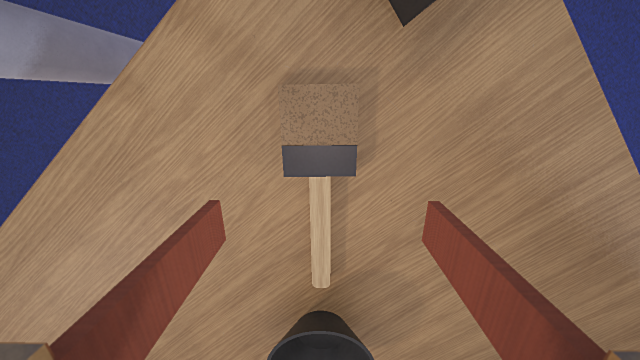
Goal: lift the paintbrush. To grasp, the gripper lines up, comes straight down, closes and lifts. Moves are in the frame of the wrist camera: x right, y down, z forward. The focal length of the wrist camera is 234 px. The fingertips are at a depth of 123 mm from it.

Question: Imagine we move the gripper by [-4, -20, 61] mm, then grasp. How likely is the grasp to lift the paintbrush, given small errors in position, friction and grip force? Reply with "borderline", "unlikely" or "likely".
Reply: unlikely

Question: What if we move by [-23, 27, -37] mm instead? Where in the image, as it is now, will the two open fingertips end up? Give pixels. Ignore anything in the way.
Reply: [121, 310] and [407, 313]

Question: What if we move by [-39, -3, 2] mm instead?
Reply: [152, 214] and [349, 215]

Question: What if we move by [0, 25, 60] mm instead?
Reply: [254, 238] and [390, 239]
